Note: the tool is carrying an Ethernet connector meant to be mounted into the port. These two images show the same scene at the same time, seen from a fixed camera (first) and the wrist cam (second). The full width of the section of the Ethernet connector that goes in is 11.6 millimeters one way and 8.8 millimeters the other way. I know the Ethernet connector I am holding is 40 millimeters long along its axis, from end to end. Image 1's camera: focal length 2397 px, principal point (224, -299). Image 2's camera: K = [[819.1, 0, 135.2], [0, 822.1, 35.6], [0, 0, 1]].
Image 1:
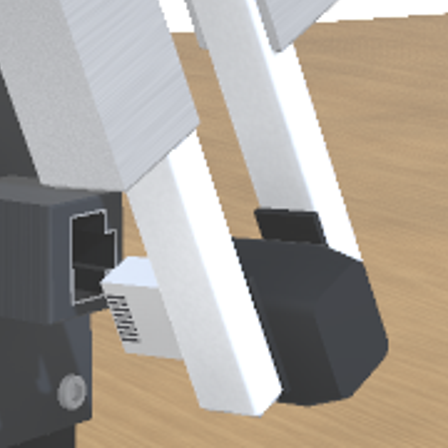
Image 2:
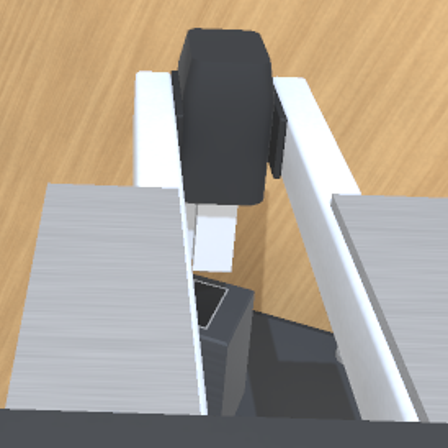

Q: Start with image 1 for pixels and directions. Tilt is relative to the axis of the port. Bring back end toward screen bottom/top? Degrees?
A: Toward screen bottom, 2°

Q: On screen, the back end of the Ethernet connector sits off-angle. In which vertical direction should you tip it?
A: Down

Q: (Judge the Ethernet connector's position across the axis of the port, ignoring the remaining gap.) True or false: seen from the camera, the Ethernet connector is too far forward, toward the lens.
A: False

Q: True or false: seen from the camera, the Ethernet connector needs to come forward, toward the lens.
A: True

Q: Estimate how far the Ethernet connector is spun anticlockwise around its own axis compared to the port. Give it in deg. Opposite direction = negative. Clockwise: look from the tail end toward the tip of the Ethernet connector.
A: +23

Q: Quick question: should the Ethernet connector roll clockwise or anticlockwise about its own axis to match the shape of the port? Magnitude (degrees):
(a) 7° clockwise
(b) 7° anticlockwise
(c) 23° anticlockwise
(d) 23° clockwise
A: d

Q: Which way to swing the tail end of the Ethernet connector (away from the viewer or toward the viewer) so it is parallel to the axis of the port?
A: away

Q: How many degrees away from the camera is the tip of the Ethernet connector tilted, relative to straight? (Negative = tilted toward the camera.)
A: 2°

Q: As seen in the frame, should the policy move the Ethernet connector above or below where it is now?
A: Above

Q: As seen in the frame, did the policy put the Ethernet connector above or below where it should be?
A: Below

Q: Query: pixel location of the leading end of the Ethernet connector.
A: (125, 304)

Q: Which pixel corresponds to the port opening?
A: (88, 256)

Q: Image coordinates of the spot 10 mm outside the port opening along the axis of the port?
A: (142, 264)

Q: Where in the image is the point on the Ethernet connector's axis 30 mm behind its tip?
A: (293, 322)

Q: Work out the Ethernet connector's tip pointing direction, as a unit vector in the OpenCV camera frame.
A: [-0.78, 0.07, 0.62]

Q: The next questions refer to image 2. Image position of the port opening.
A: (197, 302)

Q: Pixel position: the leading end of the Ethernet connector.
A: (209, 252)

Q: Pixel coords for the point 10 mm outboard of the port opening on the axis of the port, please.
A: (201, 252)

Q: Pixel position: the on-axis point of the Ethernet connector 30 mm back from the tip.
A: (222, 99)

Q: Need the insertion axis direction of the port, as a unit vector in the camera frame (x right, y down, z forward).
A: [-0.05, 0.95, 0.30]

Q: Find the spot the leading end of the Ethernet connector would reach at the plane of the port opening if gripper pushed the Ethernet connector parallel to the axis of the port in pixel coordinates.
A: (206, 283)

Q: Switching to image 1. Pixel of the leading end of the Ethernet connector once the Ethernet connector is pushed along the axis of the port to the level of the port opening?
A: (90, 298)

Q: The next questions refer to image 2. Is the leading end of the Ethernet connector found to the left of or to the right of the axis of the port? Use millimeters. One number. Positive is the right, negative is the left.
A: +1.3

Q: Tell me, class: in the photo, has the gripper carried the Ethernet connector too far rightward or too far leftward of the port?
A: It has carried it too far rightward.
